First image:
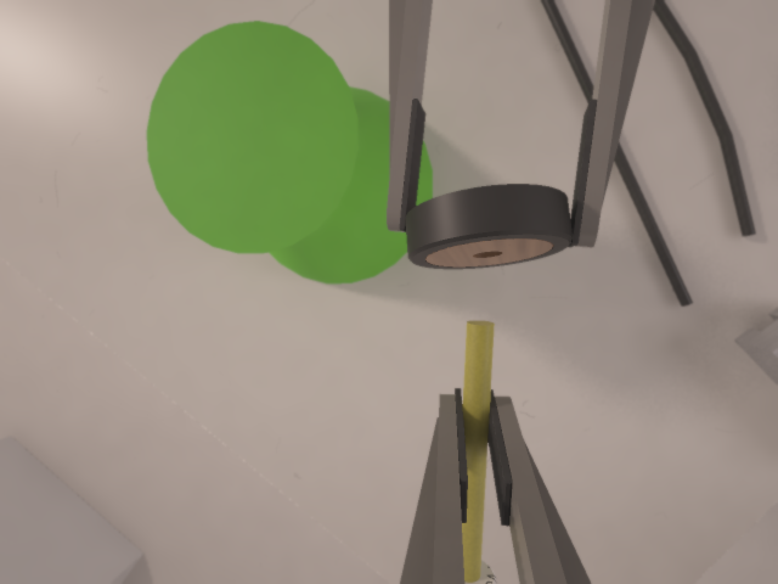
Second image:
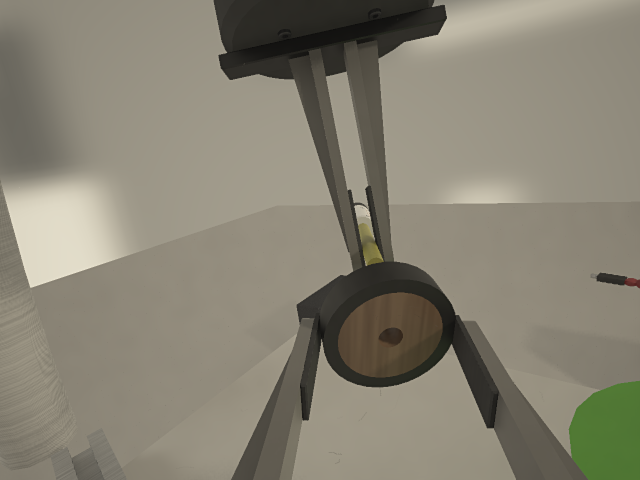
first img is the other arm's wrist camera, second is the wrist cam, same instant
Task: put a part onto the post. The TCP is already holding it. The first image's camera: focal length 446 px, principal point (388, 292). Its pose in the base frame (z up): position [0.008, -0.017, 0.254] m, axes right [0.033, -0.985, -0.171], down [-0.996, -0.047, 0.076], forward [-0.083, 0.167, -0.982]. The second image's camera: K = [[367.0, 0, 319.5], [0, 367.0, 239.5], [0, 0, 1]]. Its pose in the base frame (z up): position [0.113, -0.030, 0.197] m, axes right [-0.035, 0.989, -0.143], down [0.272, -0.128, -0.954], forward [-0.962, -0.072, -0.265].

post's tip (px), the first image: (480, 322)
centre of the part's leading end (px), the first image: (487, 254)
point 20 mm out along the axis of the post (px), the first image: (485, 233)
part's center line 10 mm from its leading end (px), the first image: (483, 215)
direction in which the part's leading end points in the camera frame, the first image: [0.06, 0.99, -0.13]
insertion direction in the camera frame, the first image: [-0.03, 0.99, 0.12]
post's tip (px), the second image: (376, 266)
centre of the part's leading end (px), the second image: (380, 315)
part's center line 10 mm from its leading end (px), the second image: (390, 336)
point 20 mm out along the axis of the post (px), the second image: (383, 287)
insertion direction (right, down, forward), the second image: [0.04, -0.24, 0.97]
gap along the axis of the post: 0.0150 m
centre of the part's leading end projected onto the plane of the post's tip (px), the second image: (375, 296)
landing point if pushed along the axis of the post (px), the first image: (484, 315)
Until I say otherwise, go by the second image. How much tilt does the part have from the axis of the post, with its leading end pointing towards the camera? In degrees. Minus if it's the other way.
14
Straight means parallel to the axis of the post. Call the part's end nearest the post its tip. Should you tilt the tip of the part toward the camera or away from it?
away
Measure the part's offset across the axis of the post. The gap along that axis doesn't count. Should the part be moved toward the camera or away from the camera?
toward the camera
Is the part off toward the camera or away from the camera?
away from the camera
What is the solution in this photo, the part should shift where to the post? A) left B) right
B
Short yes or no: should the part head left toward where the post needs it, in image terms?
No
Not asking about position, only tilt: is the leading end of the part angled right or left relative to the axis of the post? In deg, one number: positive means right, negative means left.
-5
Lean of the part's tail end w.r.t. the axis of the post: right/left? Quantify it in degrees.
right, 5°
